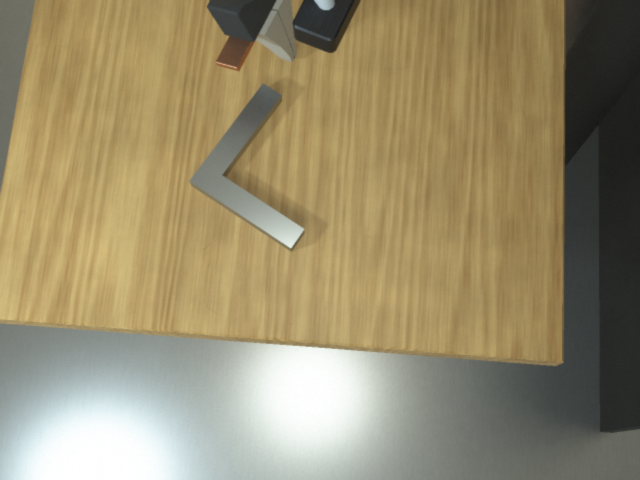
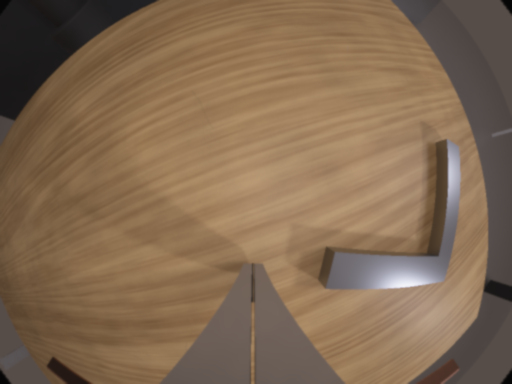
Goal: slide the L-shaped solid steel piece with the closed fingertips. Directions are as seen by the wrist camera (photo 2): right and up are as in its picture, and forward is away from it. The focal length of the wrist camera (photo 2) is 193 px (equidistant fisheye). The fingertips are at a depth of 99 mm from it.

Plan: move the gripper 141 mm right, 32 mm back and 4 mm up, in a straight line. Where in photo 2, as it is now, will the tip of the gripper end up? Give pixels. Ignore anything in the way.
(467, 250)

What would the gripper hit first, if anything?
The L-shaped solid steel piece
